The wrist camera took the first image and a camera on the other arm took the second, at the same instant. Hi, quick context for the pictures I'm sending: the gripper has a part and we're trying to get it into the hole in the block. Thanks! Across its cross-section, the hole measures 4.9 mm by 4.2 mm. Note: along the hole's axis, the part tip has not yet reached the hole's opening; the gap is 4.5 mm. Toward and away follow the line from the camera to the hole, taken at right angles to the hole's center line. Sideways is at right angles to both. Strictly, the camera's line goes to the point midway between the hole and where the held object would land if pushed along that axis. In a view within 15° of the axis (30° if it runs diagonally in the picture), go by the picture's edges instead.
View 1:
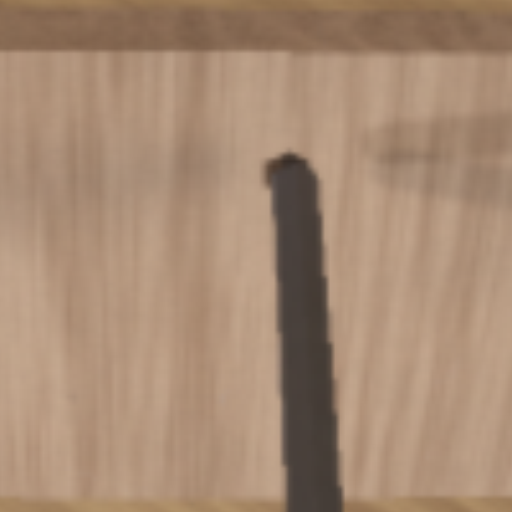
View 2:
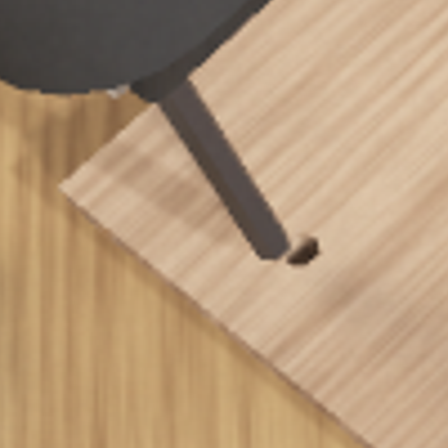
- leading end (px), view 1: (294, 181)
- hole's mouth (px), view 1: (288, 173)
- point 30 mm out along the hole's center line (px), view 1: (316, 409)
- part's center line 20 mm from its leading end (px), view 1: (304, 340)
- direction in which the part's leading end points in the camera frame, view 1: [0.06, -0.57, 0.82]
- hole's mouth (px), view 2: (301, 250)
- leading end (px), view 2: (273, 246)
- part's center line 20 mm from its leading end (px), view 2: (221, 166)
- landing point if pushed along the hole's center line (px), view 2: (286, 264)
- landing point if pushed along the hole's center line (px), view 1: (290, 151)
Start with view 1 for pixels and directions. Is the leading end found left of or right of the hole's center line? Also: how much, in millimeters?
0.5 mm right
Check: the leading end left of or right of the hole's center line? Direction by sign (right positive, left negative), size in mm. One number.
+0.5
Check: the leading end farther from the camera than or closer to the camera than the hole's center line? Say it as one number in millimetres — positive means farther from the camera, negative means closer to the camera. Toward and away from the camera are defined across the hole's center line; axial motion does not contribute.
-2.3
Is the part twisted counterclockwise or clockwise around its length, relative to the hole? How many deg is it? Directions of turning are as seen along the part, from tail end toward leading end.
Unclear from this view: somewhere between 9° clockwise and 21° counterclockwise. A closer look or another angle would help.
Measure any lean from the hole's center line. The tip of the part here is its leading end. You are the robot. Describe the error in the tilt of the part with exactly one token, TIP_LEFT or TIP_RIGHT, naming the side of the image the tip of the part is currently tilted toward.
TIP_RIGHT
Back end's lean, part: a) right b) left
b
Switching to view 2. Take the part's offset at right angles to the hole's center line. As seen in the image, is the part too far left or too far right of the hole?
Too far left
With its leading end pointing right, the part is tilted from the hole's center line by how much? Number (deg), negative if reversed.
-1
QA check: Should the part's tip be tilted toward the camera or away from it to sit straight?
The tip should be tilted 2° toward the camera.
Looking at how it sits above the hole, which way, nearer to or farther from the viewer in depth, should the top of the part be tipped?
Away from the viewer
